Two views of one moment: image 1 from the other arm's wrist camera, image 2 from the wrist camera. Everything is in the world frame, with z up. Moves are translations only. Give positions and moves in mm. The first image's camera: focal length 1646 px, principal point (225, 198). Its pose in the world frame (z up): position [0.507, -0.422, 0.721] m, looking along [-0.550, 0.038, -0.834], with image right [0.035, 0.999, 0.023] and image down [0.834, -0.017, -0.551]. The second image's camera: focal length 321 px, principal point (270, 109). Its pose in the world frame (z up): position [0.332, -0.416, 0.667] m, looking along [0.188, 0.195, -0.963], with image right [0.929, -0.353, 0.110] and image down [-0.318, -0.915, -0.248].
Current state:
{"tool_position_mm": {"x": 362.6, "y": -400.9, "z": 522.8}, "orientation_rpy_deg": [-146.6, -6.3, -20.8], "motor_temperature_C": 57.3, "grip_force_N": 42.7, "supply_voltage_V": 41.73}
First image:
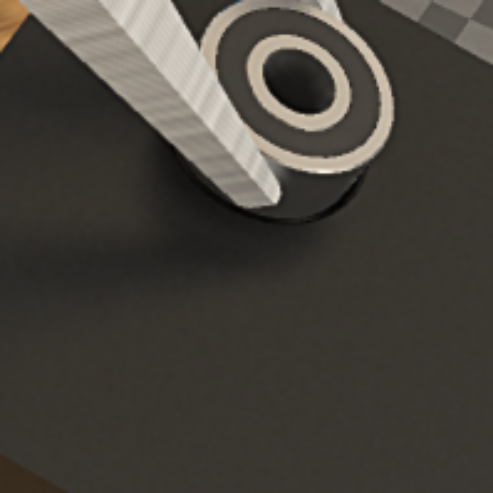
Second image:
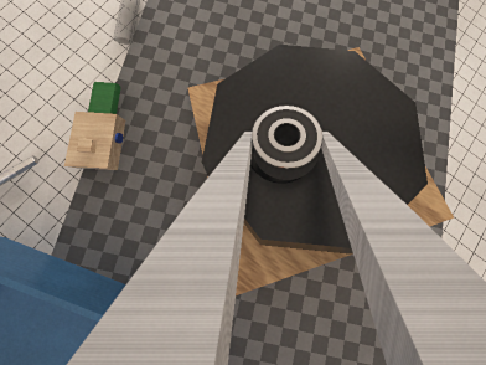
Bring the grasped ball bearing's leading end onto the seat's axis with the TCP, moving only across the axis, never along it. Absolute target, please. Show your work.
Now at {"x": 362.6, "y": -400.9, "z": 522.8}
Move by {"x": -1.7, "y": 1.6, "z": -0.4}
x: 362.6 - 1.7 = 360.9
y: -400.9 + 1.6 = -399.3
z: 522.8 - 0.4 = 522.4
Answer: {"x": 360.9, "y": -399.3, "z": 522.4}
